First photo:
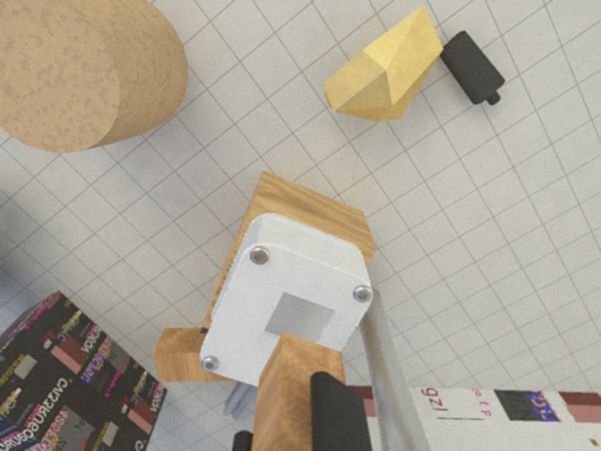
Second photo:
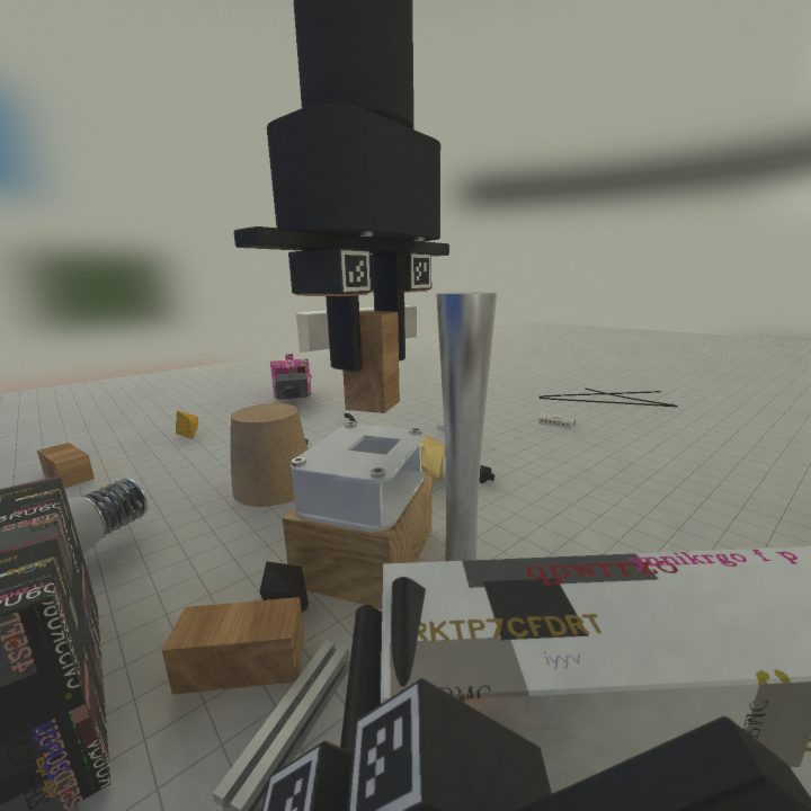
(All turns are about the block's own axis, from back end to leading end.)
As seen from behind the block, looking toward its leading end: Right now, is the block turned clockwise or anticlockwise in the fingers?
Anticlockwise
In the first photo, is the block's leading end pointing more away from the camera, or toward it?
Away
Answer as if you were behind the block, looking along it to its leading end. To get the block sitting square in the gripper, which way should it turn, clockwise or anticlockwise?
Clockwise
